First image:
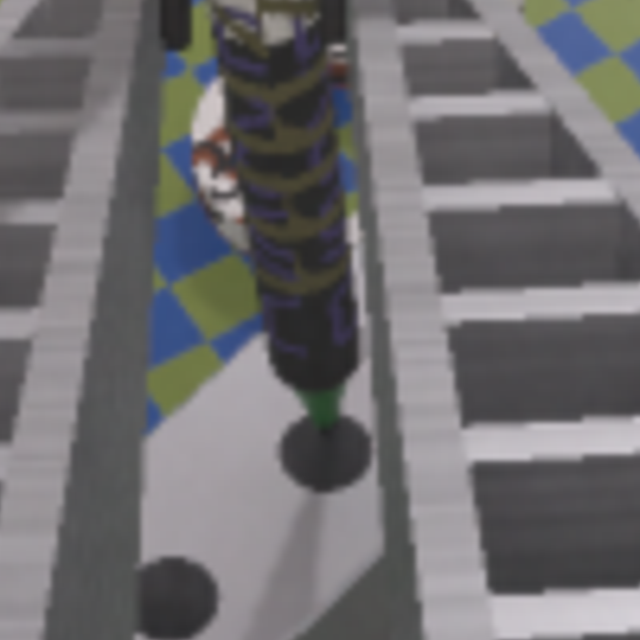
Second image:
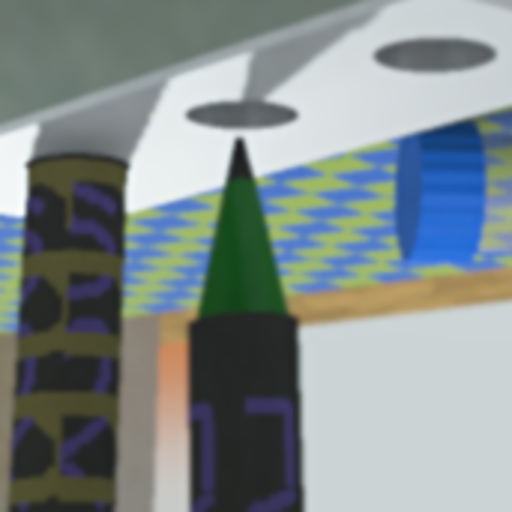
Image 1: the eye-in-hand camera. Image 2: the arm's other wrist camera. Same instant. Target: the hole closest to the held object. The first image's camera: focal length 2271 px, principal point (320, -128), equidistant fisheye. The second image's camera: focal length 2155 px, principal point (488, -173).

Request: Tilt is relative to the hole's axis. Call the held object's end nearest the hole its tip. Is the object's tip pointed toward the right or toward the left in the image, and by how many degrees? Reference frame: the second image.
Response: Toward the left, 2°

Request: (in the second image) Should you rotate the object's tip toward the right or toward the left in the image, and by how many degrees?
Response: Toward the right, 2°

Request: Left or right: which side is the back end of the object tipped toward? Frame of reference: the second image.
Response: Right
